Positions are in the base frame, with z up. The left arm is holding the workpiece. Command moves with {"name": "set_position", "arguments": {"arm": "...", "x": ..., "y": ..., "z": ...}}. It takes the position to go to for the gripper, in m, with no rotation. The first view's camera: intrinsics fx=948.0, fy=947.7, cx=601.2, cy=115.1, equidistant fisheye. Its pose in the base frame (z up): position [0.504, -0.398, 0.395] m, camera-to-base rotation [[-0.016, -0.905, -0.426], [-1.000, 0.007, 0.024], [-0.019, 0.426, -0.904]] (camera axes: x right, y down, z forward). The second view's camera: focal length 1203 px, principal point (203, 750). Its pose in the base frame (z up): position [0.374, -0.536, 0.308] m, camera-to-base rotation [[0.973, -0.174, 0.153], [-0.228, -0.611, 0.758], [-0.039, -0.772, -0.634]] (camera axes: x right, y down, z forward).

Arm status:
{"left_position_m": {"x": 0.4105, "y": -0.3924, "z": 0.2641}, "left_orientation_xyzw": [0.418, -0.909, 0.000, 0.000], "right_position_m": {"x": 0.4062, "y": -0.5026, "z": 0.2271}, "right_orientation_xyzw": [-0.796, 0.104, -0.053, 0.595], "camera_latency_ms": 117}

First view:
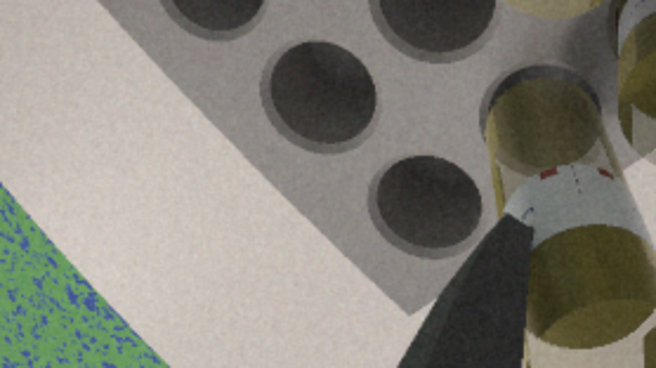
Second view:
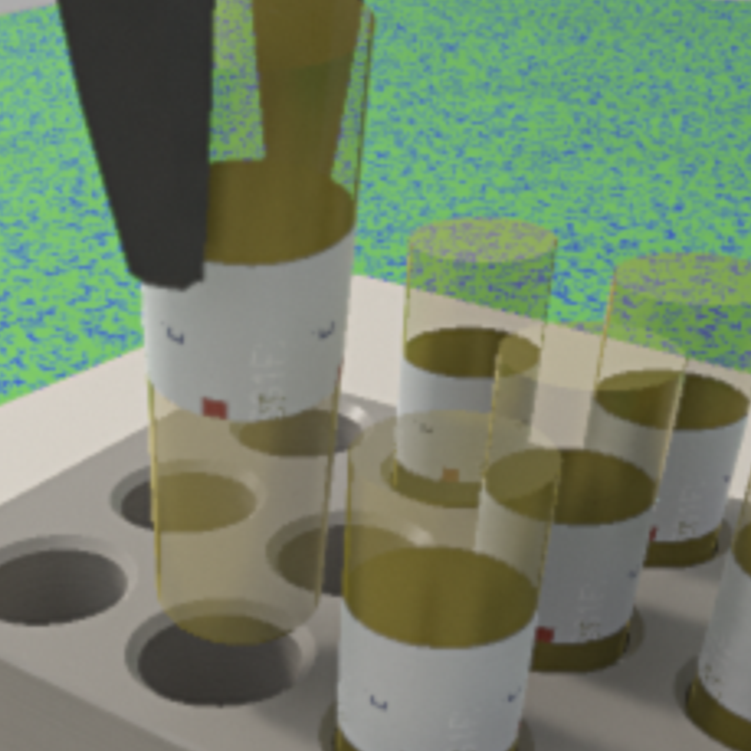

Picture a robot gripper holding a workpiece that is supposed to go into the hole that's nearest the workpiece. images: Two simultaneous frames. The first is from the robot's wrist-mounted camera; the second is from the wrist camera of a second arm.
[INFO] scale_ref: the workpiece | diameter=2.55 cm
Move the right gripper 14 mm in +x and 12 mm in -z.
{"name": "set_position", "arguments": {"arm": "right", "x": 0.4202, "y": -0.5026, "z": 0.2151}}

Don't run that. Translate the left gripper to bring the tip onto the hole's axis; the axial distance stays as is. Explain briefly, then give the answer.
Now at {"x": 0.4105, "y": -0.3924, "z": 0.2641}
Move by {"x": -0.0033, "y": 0.0005, "z": 0.0000}
x: 0.4105 - 0.0033 = 0.4072
y: -0.3924 + 0.0005 = -0.3919
z: 0.2641 + 0.0000 = 0.2641
Final answer: {"name": "set_position", "arguments": {"arm": "left", "x": 0.4072, "y": -0.3919, "z": 0.2641}}
